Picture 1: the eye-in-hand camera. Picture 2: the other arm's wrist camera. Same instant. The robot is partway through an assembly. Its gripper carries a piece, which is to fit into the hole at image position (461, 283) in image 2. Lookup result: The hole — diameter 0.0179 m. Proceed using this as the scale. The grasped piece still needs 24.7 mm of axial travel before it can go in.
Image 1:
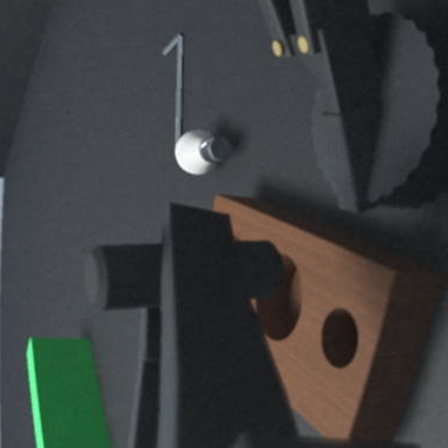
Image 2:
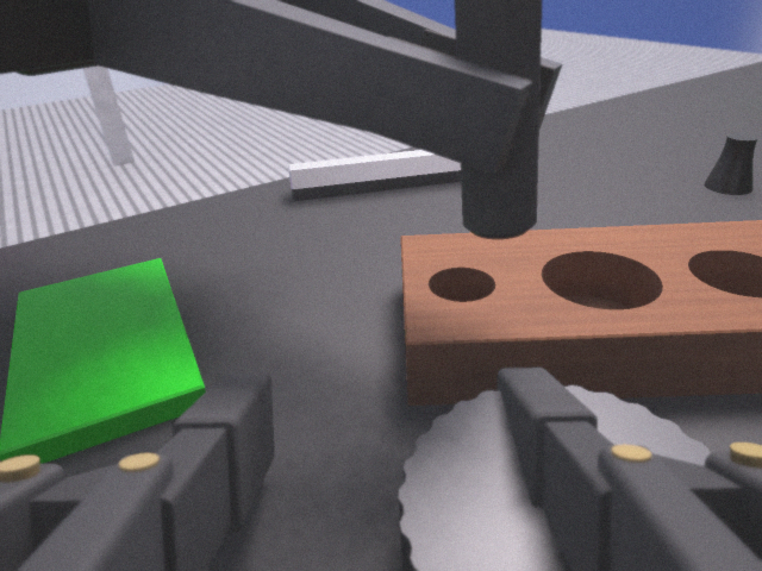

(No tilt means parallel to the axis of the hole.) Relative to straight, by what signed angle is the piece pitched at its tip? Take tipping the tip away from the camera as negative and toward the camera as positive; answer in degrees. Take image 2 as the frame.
+4°
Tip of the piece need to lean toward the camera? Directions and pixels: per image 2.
No
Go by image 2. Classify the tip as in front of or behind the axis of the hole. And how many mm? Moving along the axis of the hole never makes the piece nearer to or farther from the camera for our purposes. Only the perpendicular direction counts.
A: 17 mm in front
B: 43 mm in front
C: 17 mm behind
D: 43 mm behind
A
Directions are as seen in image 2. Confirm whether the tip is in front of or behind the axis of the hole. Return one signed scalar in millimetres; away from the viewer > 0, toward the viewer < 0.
-17
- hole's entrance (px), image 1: (339, 338)
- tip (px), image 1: (271, 268)
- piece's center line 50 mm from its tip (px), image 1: (91, 278)
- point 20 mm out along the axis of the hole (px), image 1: (282, 339)
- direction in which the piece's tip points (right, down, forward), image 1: [0.92, -0.05, 0.38]
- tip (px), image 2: (499, 228)
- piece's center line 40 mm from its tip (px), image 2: (497, 26)
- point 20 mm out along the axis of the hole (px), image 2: (463, 215)
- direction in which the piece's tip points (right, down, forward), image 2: [0.10, 0.89, 0.45]
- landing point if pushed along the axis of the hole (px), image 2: (493, 322)
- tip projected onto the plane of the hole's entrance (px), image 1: (342, 272)
